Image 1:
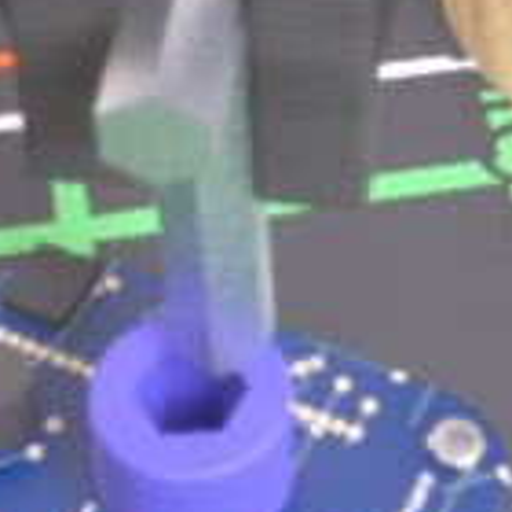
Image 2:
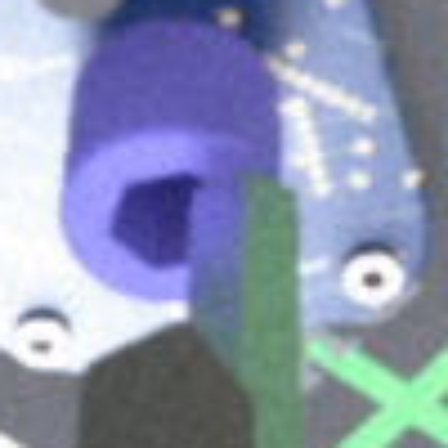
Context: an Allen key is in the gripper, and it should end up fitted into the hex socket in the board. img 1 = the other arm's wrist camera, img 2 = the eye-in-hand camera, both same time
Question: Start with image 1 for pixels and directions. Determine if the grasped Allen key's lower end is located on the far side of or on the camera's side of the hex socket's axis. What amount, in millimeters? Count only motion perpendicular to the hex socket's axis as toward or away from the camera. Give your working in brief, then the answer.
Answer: Image 1: tip at [224, 338], hex socket at [190, 390]
Image 2: tip at [246, 211], hex socket at [170, 221]
Let g be the gap along the axis, d the offset away from image 1's camera, and s the offset to the right in image 1
s ≈ 2.9 mm
In image 1 it looks 3.8 mm out along the axis: 0.58 g + 0.81 d - 0.01 s = 3.8
In image 2 it looks -0.8 mm out along the axis: 0.7 g - 0.52 d + 0.49 s = -0.8
Solving: g = 0.2 mm, d = 4.6 mm
Answer: 4.6 mm to the far side
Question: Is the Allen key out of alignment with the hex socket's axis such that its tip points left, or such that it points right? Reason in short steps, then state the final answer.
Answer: Tip at [224, 338]
30 mm back along its center line: [199, 75]
If it were straight, that would be at [212, 75]
The difference has a component of 12.8 px left
At about 14.48 px/mm, that's 12.8 / 14.48 = 0.9 mm
Its tail end leans asin(0.9 / 30) = 2° that way, so its tip points right
Answer: Right
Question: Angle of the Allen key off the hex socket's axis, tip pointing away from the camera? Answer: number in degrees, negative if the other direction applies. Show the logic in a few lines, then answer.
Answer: Tip at [224, 338]
30 mm back along its center line: [199, 75]
If it were straight, that would be at [212, 75]
The difference has a component of 0.2 px away from the camera
At about 10.49 px/mm, that's 0.2 / 10.49 = 0.0 mm
Its tail end leans asin(0.0 / 30) = 0° that way
Answer: 0
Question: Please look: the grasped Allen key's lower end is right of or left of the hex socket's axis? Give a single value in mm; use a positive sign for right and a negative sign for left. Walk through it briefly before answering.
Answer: Tip at [224, 338], hex socket at [190, 390]
Gap along the axis ≈ 0.3 mm
Pushed straight in, it lands at [224, 340]
Its miss has a component of 37.0 px right
Scale that way ≈ 12.83 px/mm
Offset = 37.0 / 12.83 = 2.9 mm
Answer: 2.9
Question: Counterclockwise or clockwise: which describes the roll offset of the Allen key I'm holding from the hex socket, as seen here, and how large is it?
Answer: Counterclockwise, 18°.
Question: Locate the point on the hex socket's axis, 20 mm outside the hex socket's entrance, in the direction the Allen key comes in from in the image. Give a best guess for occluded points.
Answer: [179, 223]
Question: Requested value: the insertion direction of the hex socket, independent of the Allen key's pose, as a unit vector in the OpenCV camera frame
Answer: [-0.05, 0.69, 0.72]
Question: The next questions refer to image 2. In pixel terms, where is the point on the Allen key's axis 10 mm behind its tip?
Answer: [244, 327]
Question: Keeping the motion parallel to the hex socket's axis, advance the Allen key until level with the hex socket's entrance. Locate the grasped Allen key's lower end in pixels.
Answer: [246, 208]
